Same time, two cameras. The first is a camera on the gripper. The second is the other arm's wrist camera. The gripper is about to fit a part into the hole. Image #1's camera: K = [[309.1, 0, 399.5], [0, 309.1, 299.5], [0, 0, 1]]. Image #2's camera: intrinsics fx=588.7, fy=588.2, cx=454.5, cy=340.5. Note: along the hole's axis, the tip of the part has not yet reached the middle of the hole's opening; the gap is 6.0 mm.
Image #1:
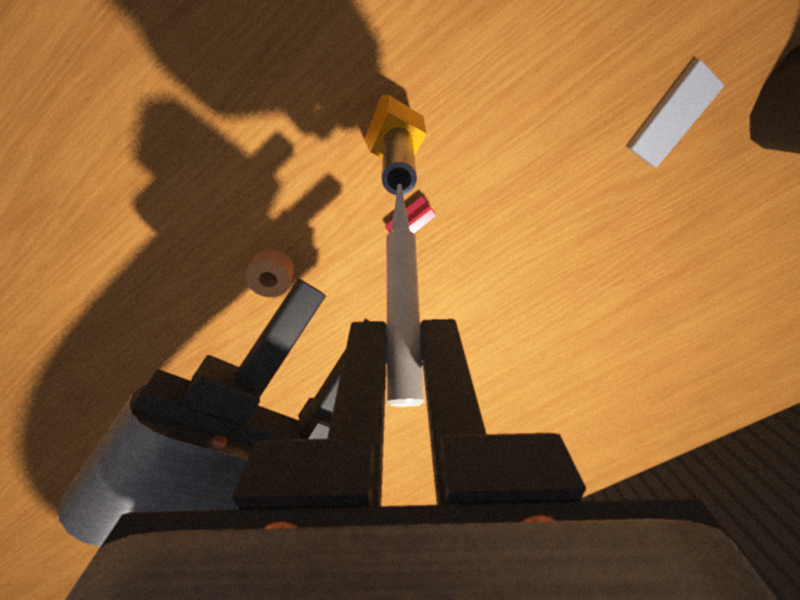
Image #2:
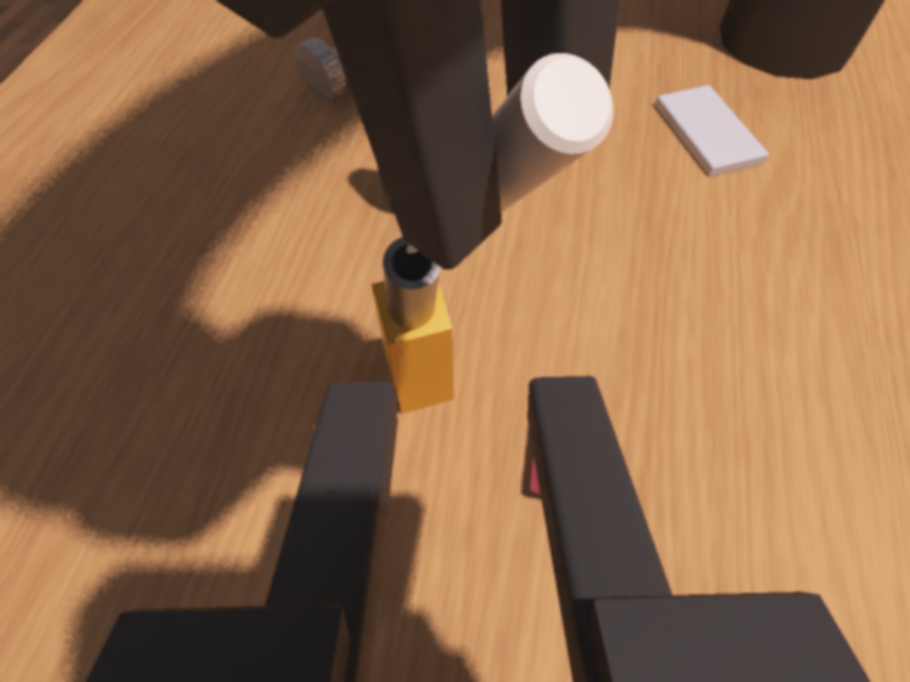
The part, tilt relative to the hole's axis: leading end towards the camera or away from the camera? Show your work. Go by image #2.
Leading end at [409, 250]
50 mm back along its center line: [477, 187]
If it were straight, that would be at [410, 116]
The difference has a component of 60.8 px towards the camera
At about 5.8 px/mm, that's 60.8 / 5.8 = 10.5 mm
Its back end leans asin(10.5 / 50) = 12° that way, so its leading end points away from the camera
So: away
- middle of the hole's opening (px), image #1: [399, 179]
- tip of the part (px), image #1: [399, 185]
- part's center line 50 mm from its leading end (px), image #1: [402, 304]
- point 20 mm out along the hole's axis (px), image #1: [400, 207]
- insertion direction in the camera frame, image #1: [-0.02, -0.76, 0.65]
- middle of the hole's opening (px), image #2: [411, 262]
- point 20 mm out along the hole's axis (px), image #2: [412, 225]
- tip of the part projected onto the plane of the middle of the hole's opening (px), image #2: [409, 260]
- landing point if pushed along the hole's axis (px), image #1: [399, 177]

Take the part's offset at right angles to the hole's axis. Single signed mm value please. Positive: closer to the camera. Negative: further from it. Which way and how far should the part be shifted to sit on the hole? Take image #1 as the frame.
-0.8

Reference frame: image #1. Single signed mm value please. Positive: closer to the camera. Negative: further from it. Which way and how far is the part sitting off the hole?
0.8
